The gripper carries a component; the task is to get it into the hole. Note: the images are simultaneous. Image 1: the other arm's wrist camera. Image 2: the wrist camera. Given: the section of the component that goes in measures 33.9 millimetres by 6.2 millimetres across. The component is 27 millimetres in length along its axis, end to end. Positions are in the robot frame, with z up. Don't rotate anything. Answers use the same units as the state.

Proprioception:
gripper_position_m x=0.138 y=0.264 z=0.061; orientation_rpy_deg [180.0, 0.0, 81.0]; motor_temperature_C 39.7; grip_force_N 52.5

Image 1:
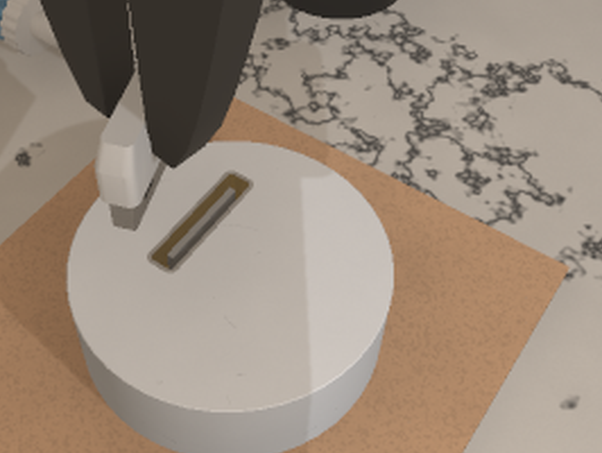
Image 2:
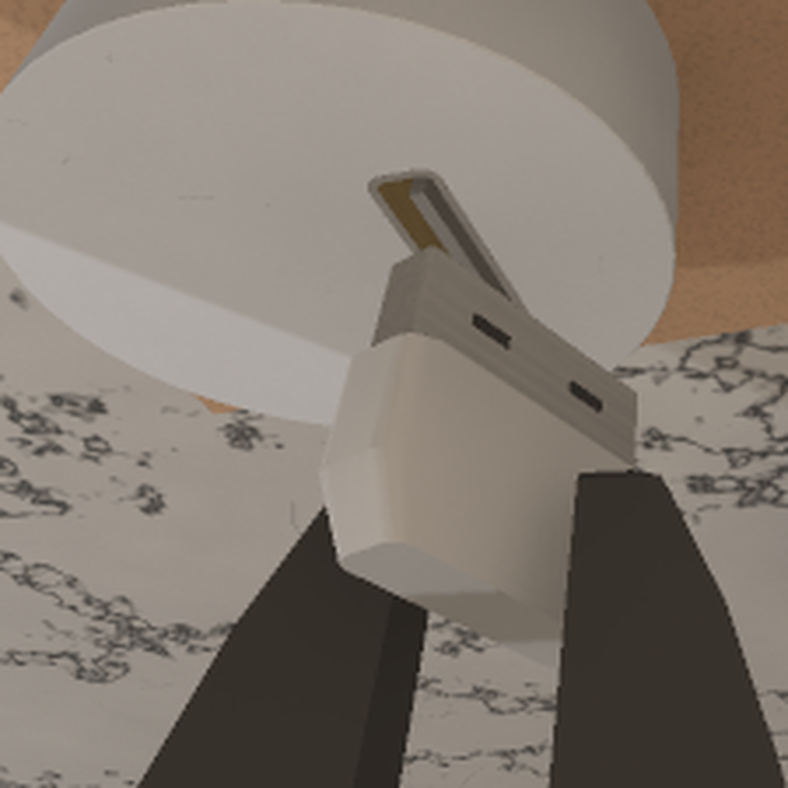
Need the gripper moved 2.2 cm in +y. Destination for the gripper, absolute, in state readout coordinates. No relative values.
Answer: x=0.138 y=0.286 z=0.061
